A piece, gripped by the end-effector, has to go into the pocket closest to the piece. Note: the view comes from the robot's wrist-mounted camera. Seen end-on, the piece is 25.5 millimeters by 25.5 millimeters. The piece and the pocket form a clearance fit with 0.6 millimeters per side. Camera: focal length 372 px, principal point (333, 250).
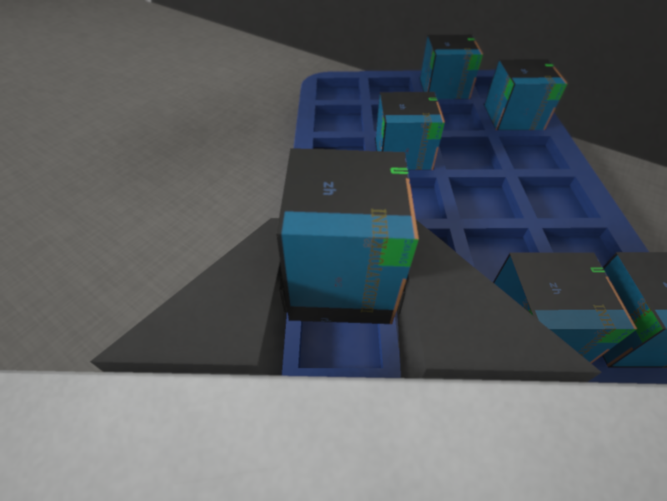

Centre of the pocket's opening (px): (340, 329)
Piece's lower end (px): (341, 279)
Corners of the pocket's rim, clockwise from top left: (302, 295), (377, 295), (383, 368), (297, 368)
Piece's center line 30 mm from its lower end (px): (347, 196)
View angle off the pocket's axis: 27°
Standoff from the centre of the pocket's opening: 31.4 mm
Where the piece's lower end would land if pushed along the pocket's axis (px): (340, 333)
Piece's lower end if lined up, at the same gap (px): (340, 275)
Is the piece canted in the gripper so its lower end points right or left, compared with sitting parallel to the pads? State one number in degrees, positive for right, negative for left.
-2
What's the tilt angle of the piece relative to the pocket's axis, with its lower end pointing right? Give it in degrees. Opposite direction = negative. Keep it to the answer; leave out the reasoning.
-2
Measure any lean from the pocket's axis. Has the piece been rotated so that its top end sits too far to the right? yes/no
yes
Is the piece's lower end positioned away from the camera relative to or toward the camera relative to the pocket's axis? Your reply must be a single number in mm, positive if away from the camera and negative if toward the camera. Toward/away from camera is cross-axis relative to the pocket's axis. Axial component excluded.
-1.6
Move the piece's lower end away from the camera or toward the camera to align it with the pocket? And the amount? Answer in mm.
Away, 1.6 mm
